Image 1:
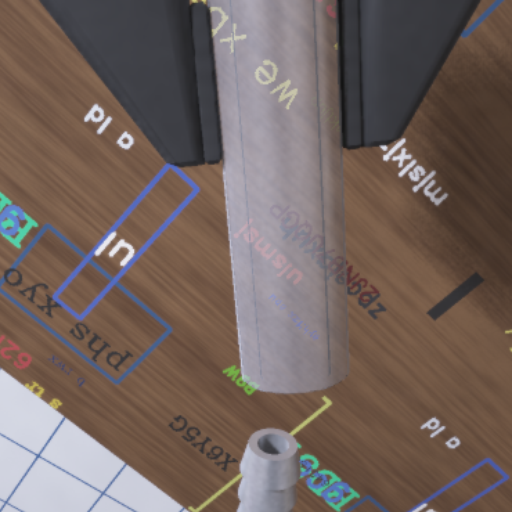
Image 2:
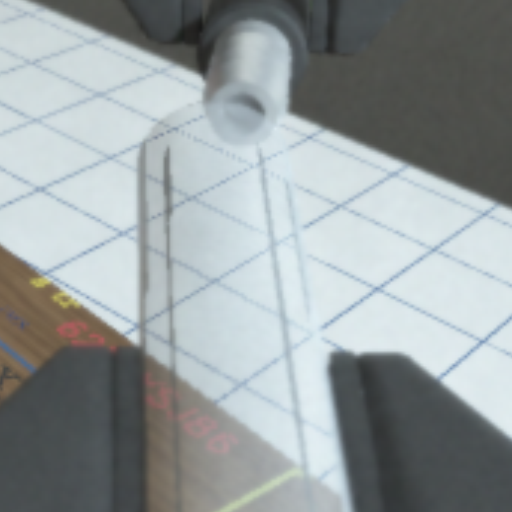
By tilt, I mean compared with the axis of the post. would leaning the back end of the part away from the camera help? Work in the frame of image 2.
no

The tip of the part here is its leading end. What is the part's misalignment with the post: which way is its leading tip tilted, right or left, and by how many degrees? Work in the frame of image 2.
Left, 9 degrees

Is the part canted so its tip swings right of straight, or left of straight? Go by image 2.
Left

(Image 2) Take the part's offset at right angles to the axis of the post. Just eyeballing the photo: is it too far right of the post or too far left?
It's too far left.

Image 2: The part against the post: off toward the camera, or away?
away
